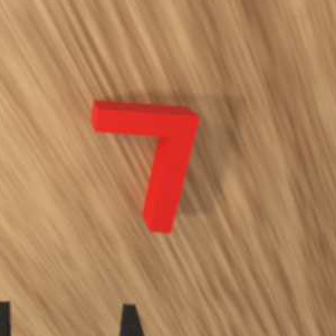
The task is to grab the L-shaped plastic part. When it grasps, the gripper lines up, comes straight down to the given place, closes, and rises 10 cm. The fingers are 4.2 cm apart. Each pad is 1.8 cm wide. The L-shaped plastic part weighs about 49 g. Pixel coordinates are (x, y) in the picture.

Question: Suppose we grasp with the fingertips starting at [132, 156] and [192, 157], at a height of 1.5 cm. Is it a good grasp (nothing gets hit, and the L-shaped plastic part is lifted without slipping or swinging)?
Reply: Yes.
